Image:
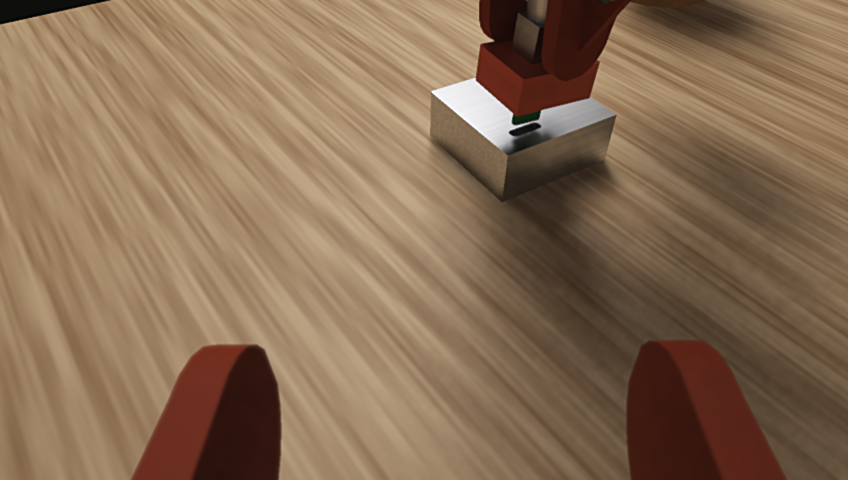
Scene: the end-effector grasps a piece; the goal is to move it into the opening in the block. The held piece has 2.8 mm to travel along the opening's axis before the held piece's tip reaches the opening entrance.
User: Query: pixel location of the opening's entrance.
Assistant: (525, 129)
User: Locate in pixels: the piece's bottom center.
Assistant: (525, 121)
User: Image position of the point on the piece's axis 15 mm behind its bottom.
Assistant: (535, 74)
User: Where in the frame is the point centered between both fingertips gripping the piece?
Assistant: (536, 56)
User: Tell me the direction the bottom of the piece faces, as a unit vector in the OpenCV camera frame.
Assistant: [-0.08, 0.73, 0.68]
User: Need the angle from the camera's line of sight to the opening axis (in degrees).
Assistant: 57.1°
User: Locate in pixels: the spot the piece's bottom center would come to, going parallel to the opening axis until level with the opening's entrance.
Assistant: (524, 129)
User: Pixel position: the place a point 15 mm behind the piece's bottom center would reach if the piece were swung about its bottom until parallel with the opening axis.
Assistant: (532, 74)
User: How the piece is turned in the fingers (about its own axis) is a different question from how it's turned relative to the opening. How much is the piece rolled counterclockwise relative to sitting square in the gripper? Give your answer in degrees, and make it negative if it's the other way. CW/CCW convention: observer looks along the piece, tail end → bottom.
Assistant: -9.0
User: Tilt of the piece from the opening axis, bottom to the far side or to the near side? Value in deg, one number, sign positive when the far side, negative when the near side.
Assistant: -1.1
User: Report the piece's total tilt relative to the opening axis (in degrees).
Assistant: 3.4°
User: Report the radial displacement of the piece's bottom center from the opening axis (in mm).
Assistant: 0 mm
